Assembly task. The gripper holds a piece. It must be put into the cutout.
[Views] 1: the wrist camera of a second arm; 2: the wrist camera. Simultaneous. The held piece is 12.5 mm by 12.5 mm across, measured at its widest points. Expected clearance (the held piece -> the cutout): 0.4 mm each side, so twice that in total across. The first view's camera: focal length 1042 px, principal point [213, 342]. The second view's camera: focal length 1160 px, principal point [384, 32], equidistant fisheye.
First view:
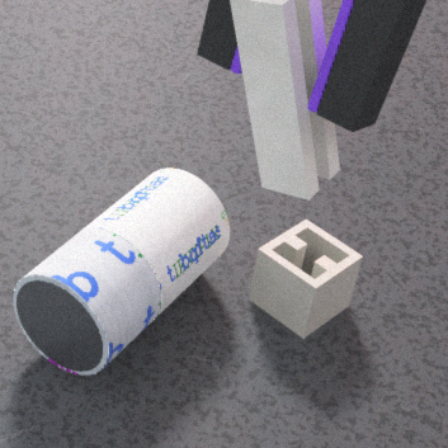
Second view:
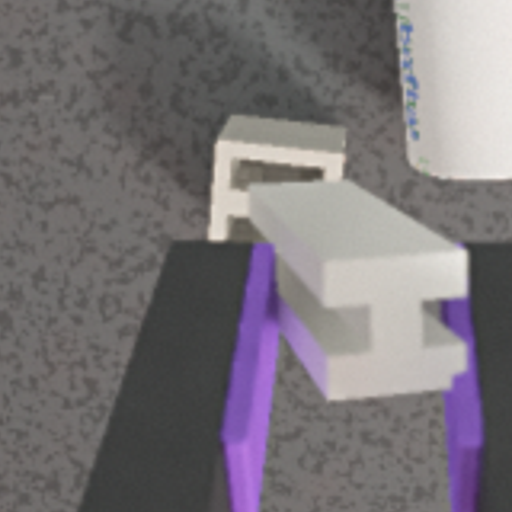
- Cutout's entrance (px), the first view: [310, 252]
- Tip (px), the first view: [300, 178]
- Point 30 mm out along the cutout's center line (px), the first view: [335, 146]
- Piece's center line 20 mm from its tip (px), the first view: [289, 98]
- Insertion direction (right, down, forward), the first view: [-0.11, 0.70, 0.70]
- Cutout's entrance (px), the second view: [274, 207]
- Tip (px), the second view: [299, 232]
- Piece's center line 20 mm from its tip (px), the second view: [334, 266]
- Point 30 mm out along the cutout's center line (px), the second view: [251, 283]
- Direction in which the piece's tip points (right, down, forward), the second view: [-0.26, -0.02, 0.97]
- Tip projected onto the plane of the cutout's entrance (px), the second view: [309, 186]
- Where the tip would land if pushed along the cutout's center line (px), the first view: [285, 249]

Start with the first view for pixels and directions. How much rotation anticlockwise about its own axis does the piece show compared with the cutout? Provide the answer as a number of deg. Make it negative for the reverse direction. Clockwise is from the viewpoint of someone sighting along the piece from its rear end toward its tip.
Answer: 6

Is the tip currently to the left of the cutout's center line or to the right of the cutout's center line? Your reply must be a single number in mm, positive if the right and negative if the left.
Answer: -5.9

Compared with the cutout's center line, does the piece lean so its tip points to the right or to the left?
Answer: Right

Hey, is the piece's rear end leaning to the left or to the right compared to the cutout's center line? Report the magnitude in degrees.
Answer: Left, 17°
